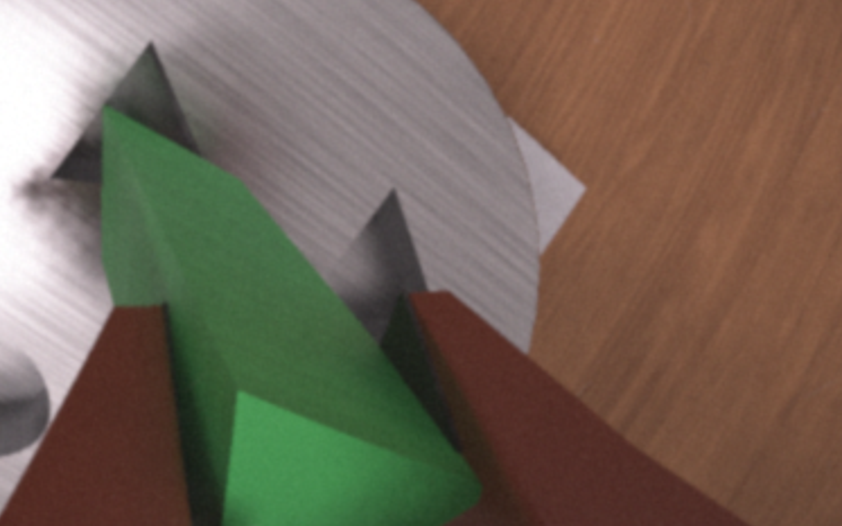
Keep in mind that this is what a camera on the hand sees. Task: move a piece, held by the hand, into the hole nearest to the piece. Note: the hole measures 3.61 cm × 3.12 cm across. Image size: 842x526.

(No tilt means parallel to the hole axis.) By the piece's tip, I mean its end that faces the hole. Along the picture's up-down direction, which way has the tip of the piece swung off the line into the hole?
Upward
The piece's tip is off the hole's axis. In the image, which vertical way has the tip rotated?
Up
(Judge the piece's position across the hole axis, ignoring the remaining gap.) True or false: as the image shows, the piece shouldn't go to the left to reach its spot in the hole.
False
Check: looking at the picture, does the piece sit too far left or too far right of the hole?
Too far right
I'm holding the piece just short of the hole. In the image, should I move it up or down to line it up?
up
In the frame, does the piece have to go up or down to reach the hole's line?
It has to go up in the frame.
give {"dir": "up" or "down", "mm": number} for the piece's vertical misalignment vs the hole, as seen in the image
{"dir": "down", "mm": 6}
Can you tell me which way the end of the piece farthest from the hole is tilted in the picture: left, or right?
Right
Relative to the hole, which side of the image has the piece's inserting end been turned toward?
Left
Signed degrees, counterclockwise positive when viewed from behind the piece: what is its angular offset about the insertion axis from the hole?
+36
